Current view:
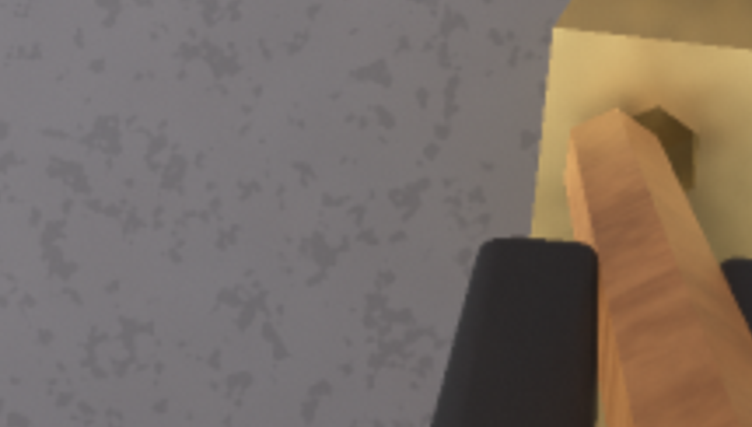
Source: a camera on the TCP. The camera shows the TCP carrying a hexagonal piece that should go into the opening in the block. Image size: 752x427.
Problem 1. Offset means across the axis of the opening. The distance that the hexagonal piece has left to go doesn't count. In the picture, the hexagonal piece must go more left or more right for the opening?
More right
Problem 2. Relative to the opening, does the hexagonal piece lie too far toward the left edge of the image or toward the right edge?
It lies too far toward the left edge.
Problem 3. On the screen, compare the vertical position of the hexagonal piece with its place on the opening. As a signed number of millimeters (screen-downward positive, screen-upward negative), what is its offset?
-0.6 mm
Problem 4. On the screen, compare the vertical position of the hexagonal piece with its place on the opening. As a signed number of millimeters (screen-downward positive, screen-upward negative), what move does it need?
+0.6 mm
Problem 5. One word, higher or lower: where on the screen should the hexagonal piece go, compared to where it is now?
lower
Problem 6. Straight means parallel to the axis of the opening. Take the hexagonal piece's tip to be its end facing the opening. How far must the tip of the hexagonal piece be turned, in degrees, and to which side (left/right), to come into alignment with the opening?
6 degrees, right
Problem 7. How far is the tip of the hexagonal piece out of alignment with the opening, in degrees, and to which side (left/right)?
6 degrees, left
